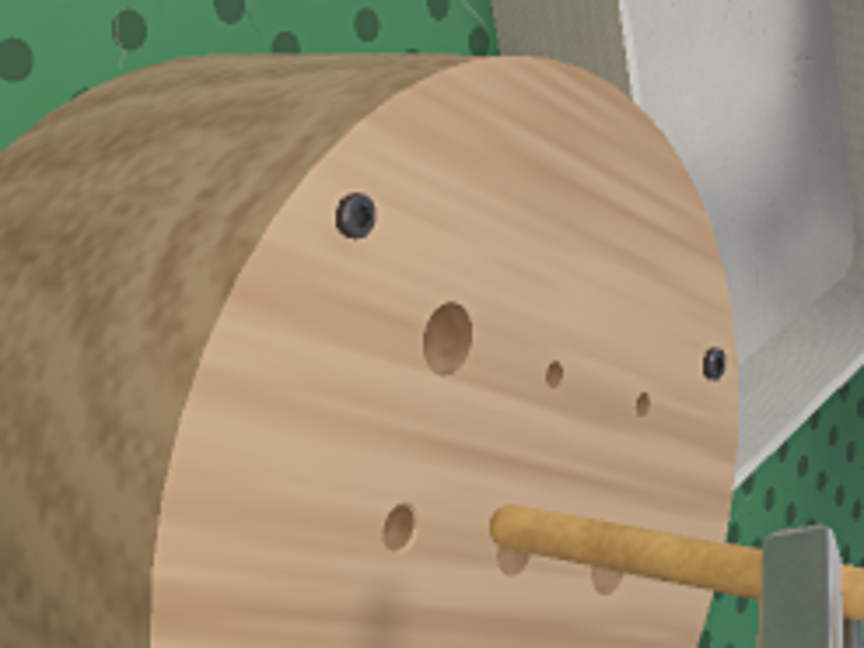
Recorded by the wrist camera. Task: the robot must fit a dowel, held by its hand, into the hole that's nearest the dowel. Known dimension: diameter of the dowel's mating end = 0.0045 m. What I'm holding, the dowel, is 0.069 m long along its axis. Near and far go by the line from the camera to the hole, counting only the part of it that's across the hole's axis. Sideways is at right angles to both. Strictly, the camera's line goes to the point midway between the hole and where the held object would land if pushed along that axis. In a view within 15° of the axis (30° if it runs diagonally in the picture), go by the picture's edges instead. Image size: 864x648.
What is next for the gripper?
Shift the dowel 2 mm toward the bottom of the picture and 3 mm further from the camera. Then slide it straight in.

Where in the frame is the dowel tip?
(494, 523)

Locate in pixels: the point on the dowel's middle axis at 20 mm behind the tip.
(655, 554)

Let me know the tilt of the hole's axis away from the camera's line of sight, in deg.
49

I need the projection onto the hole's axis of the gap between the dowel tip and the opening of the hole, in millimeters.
15

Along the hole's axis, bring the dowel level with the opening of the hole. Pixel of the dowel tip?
(386, 502)

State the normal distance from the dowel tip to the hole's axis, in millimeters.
4
